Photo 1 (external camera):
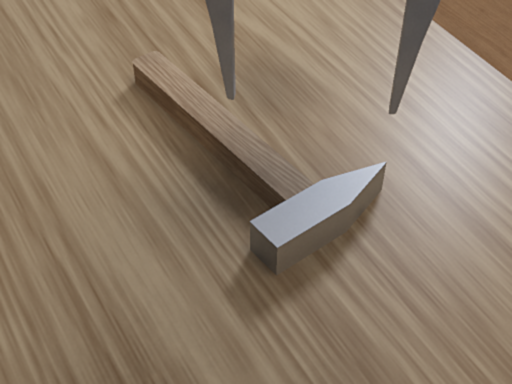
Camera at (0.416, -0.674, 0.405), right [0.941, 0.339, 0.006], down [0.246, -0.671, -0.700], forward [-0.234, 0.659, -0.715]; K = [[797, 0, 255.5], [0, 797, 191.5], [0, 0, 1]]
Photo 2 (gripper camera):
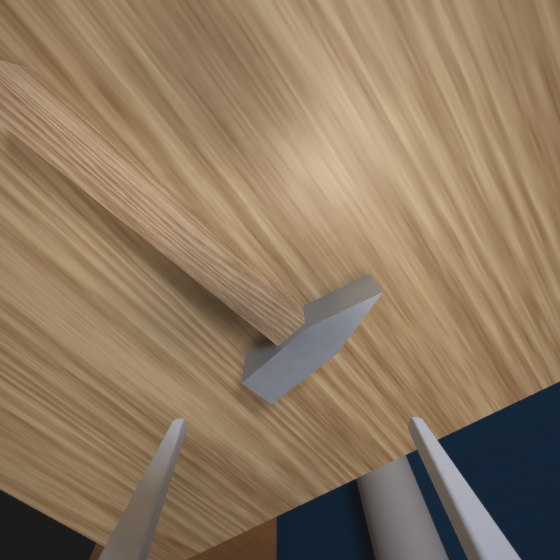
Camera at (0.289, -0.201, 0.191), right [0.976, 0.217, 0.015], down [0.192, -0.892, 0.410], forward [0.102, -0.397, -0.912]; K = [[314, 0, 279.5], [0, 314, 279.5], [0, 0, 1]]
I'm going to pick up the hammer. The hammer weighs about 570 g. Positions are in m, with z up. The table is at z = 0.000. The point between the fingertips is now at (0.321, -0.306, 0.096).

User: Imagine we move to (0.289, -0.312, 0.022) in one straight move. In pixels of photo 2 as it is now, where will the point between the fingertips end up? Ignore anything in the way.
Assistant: (238, 325)

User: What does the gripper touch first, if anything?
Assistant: The hammer
